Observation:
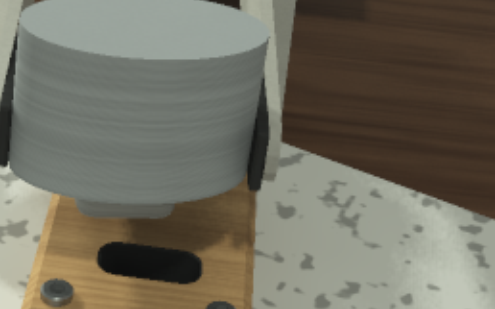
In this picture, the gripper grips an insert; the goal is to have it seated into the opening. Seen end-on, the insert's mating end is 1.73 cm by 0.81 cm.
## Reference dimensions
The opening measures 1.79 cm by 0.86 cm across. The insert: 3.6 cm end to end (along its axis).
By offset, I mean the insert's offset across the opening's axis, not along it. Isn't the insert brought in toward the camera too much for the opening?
No

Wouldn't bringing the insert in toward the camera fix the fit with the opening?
Yes

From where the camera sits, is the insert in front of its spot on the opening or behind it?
behind

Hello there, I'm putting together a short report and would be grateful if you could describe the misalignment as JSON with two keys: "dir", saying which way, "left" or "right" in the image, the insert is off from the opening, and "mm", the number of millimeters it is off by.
{"dir": "left", "mm": 6}

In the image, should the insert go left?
No

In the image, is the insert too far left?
Yes

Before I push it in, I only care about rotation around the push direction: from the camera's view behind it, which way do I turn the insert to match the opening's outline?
Clockwise

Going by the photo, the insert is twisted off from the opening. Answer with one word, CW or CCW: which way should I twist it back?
CW

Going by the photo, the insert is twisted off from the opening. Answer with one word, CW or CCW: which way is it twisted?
CCW

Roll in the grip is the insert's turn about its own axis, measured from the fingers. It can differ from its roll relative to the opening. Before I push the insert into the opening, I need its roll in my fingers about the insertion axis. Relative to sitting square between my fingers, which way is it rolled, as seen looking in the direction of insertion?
Counterclockwise

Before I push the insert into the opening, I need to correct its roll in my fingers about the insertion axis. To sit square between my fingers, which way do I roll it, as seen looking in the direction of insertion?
Clockwise

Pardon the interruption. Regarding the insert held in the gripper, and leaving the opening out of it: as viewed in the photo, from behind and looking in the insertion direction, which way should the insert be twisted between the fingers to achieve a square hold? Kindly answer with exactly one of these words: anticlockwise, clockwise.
clockwise
